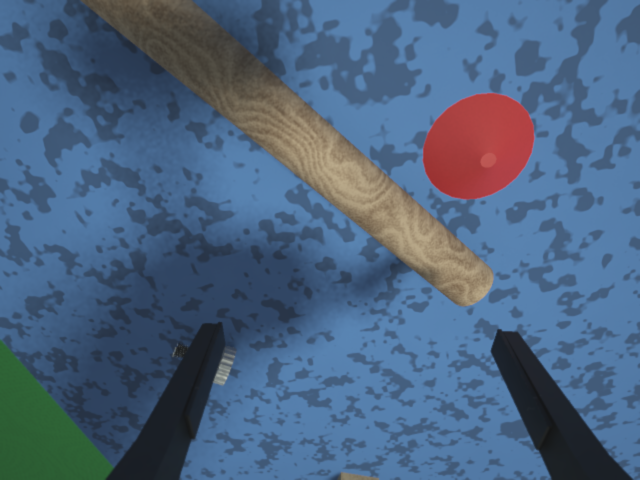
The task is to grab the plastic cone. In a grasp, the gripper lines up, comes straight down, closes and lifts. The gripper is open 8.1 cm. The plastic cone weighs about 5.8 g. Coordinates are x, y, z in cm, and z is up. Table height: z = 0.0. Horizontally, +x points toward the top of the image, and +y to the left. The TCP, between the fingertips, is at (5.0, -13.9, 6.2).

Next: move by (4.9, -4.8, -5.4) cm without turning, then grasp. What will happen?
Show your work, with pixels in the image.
Open fingertips: (376, 124) and (607, 128)
Their height above the table: 0.8 cm
Way in: clear.
The fingers overlap it by 0.2 cm from their tips.
They meet a corner or a slope.
That's too steep for friction to hold.
Answer: It slips out as the fingers close.

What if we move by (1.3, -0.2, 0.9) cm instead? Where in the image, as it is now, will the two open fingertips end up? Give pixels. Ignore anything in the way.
(215, 322) and (523, 330)

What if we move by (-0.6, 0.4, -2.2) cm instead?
(230, 302) and (456, 308)

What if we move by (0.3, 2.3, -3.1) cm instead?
(182, 265) and (402, 271)

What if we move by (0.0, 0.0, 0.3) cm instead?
(222, 339) and (496, 346)

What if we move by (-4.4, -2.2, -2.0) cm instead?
(303, 379) and (505, 385)

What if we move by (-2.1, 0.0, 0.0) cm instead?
(232, 379) and (478, 386)

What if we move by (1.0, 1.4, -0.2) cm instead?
(175, 302) and (451, 309)
